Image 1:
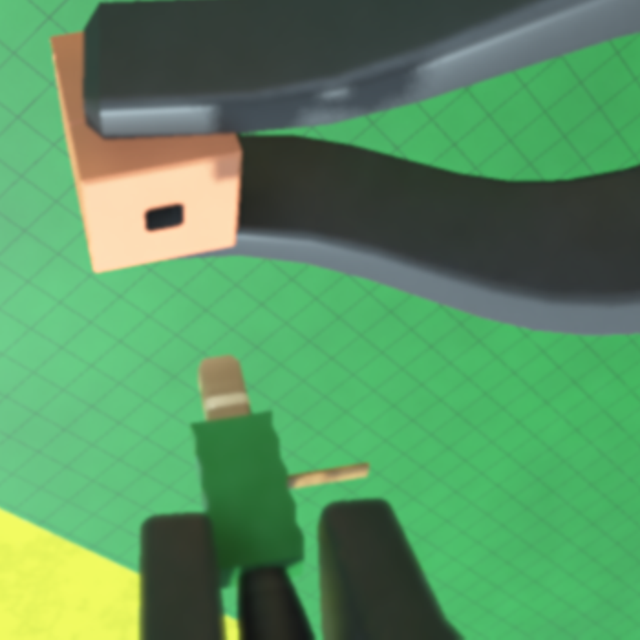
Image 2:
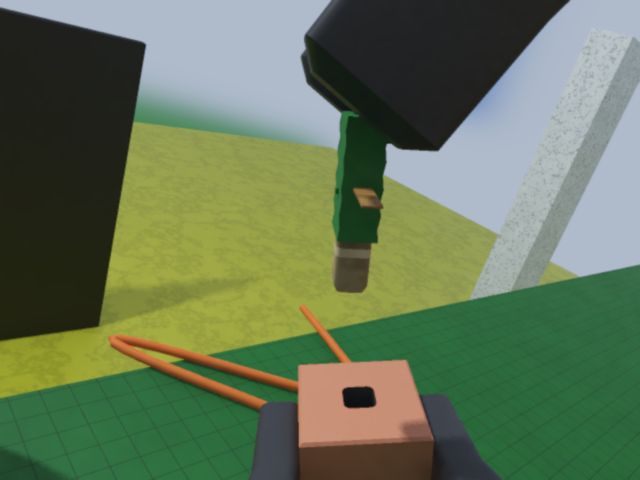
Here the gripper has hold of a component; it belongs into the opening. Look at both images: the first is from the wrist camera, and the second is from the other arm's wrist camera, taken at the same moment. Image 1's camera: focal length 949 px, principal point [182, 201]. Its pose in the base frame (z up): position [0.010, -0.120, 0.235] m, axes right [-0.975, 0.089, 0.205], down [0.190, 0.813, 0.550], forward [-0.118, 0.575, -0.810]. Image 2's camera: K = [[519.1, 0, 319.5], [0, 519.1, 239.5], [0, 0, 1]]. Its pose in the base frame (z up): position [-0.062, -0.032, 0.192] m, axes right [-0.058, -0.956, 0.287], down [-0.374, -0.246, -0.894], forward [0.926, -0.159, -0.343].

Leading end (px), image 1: [217, 365]
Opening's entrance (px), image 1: [164, 217]
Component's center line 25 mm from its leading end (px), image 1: [268, 604]
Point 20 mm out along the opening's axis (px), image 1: [205, 369]
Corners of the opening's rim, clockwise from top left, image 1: [143, 209], [184, 201], [184, 225], [144, 233]
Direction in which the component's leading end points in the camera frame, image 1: [-0.16, -0.73, 0.67]
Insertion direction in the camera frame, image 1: [-0.23, -0.78, 0.59]
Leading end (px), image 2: [348, 287]
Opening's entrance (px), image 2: [359, 397]
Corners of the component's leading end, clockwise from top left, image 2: [334, 281], [360, 282], [363, 293], [336, 292]
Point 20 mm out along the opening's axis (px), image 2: [359, 275]
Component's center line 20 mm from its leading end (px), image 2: [362, 132]
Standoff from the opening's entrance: 19 mm
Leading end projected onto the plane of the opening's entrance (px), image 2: [349, 404]
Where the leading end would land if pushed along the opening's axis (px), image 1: [177, 223]
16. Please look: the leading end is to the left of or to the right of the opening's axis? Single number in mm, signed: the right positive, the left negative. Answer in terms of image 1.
1
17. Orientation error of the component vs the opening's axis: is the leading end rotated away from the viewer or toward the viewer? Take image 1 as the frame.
Away
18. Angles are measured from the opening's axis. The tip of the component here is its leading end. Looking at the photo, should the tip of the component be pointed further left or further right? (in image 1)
It should be pointed further left.
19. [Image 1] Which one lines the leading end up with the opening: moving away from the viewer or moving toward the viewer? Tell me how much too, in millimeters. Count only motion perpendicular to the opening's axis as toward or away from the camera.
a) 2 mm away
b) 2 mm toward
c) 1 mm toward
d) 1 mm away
b
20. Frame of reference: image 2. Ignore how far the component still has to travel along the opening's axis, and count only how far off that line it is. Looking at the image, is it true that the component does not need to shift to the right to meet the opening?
No
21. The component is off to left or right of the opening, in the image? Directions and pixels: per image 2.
Left
